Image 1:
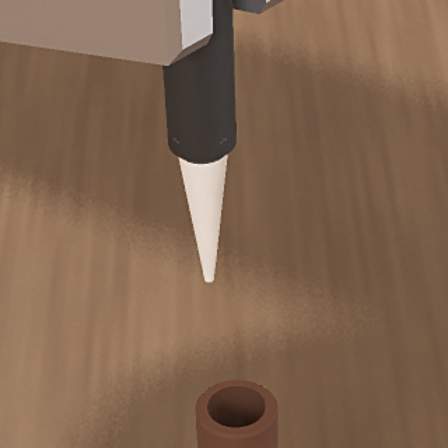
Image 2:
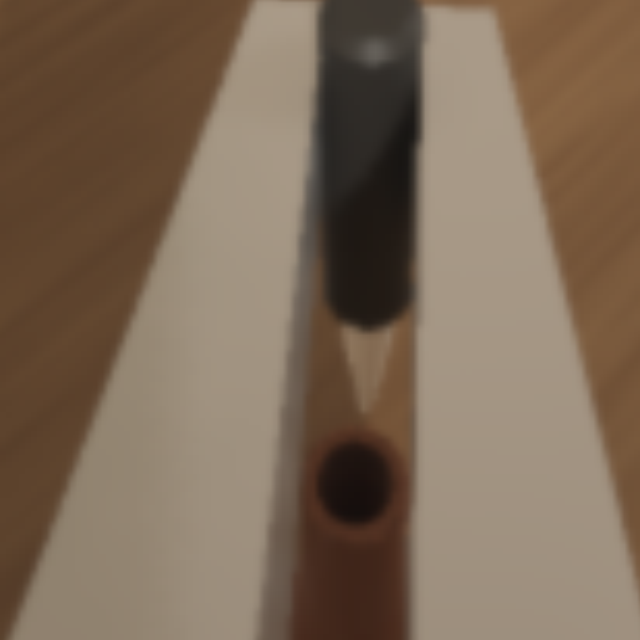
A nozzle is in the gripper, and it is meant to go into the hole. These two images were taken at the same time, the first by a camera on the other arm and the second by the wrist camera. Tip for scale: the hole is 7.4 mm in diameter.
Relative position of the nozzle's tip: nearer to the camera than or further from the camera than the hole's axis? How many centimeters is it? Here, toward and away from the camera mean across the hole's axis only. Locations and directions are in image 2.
0.3 cm nearer

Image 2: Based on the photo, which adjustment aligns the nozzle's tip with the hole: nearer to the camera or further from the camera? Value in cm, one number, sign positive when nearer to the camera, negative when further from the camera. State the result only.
-0.3

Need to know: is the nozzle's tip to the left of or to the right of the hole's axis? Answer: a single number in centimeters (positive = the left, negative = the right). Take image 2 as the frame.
-0.1

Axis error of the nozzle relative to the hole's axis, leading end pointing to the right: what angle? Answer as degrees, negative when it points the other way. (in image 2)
0
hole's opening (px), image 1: x=236, y=406
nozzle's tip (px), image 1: x=209, y=279
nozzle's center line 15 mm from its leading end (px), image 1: x=203, y=173
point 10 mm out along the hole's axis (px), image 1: x=234, y=348
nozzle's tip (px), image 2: x=366, y=406
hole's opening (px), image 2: x=355, y=482
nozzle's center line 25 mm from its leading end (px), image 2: x=368, y=243
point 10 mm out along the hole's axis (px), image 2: x=355, y=430
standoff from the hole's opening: 2.0 cm
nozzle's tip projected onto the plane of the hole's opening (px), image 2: x=364, y=515
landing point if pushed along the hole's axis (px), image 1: x=215, y=400
